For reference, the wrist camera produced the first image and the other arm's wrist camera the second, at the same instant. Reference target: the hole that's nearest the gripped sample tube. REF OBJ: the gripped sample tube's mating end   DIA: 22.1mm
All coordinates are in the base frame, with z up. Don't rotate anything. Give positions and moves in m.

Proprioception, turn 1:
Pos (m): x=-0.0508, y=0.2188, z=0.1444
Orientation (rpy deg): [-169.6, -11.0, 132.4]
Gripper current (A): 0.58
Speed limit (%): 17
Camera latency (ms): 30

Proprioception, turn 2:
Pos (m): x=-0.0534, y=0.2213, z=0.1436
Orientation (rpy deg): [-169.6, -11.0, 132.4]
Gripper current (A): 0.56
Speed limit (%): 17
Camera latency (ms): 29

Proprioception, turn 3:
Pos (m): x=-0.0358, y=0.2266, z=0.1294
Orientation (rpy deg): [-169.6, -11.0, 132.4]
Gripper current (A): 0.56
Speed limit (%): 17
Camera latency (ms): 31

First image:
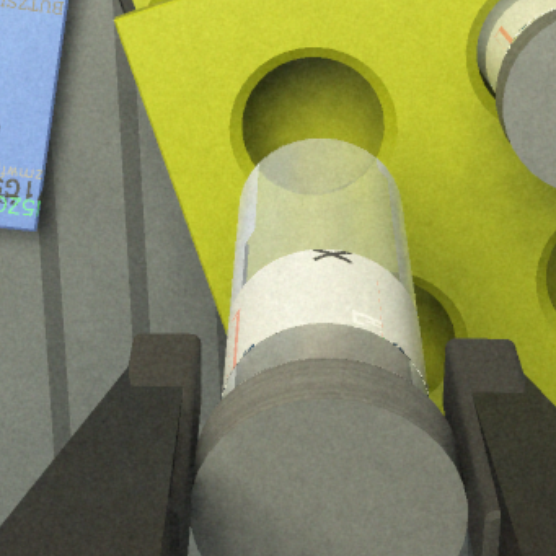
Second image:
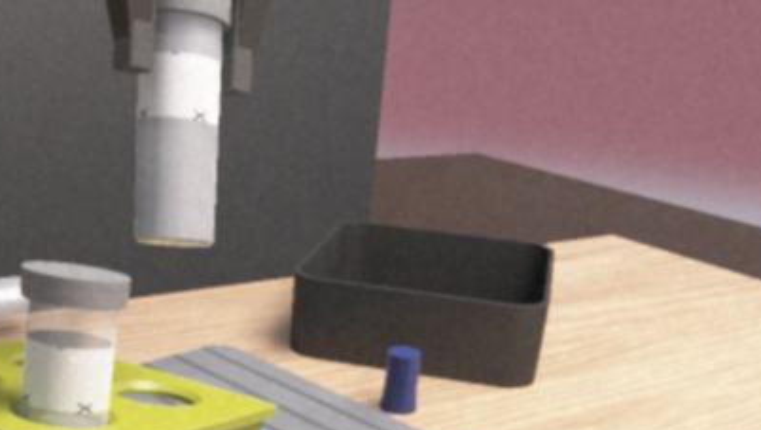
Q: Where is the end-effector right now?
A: x=-0.0358, y=0.2266, z=0.1294

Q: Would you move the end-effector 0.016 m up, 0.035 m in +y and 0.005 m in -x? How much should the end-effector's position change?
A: x=-0.0050, y=0.0350, z=0.0160

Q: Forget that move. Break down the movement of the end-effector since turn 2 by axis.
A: x=0.0176, y=0.0053, z=-0.0142
